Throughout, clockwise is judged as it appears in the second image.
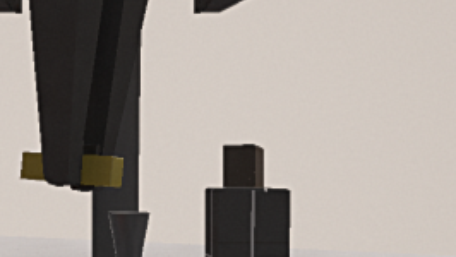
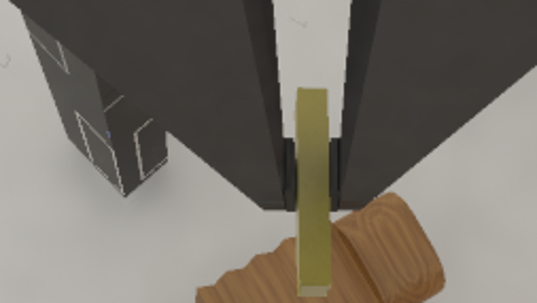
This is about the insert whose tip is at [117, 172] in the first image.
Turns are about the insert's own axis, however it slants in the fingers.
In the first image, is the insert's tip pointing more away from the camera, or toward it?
Toward
